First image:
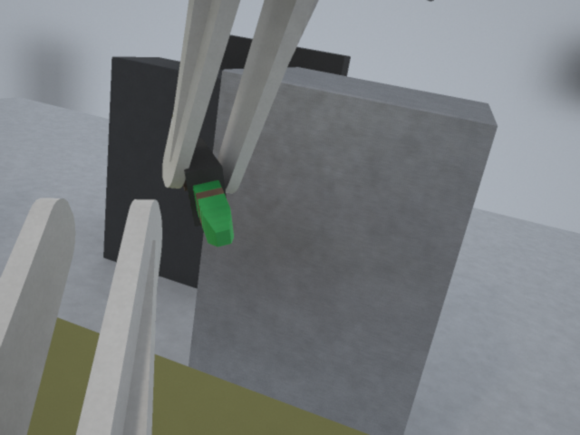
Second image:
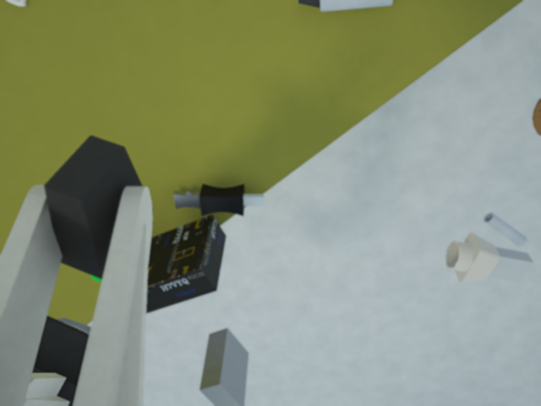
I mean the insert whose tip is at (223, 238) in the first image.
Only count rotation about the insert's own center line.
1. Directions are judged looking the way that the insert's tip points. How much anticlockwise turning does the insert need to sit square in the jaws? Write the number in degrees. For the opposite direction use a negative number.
23
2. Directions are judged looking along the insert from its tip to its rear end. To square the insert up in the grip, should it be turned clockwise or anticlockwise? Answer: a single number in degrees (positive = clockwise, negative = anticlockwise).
23
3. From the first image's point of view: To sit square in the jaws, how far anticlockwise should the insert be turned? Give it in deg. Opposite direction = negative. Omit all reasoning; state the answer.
-23
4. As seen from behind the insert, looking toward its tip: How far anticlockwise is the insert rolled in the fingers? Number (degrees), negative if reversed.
-23
